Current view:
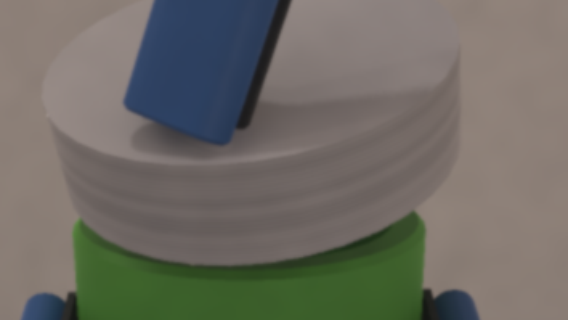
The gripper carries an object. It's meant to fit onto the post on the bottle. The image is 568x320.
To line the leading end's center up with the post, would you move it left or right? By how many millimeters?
left, 2 mm
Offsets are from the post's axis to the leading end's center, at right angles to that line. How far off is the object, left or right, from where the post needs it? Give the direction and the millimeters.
2 mm right
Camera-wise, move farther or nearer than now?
Farther
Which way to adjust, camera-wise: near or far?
Far.
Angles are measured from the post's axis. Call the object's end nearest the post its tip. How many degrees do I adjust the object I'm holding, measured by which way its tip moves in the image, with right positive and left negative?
-7°
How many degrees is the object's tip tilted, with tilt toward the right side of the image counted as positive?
7°
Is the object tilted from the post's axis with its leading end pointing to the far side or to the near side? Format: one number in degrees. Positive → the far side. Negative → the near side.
17
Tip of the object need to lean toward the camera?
Yes
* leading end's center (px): [261, 149]
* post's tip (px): [249, 216]
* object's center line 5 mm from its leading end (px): [256, 117]
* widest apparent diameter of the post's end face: 339 px
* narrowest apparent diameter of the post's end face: 94 px
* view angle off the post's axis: 74°
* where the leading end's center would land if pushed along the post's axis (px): [262, 221]
